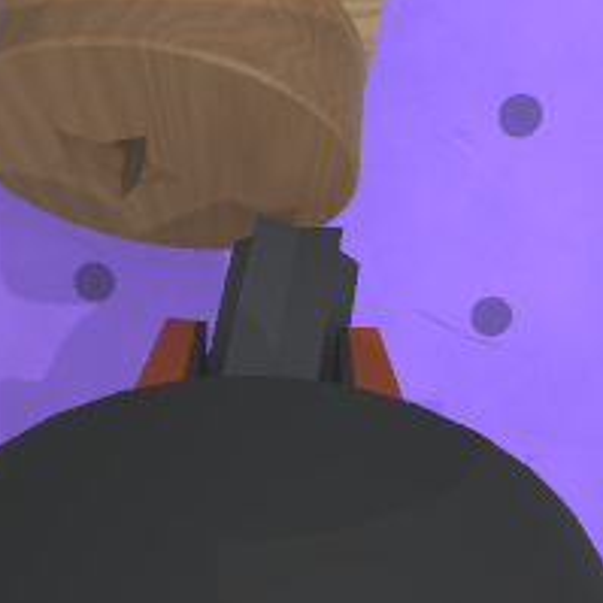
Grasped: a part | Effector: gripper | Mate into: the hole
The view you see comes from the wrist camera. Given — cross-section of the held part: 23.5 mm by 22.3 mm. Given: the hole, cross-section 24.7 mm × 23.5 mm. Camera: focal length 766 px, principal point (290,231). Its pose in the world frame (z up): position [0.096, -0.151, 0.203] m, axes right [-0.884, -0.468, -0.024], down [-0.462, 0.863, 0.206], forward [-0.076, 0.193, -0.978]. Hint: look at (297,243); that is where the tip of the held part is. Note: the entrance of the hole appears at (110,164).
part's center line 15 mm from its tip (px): (282,322)
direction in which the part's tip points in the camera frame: [0.18, -0.89, 0.42]
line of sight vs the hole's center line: 62°
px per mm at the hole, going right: 6.0
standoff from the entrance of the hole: 6.4 mm
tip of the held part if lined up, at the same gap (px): (102,198)
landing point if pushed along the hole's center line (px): (300,212)
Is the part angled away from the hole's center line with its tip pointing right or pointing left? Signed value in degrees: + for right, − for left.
5
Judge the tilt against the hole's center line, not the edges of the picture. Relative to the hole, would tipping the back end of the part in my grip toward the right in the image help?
Yes
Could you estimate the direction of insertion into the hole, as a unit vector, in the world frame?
[0.31, -0.74, -0.60]
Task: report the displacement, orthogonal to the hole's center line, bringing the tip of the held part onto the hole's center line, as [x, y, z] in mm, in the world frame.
[33.2, 6.6, 8.8]
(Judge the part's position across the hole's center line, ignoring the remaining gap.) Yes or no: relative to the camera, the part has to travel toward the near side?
Yes
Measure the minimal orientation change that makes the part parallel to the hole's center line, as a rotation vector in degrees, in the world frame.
[1, -3, 4]
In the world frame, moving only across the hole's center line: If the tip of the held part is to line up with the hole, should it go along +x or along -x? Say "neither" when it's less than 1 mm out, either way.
+x
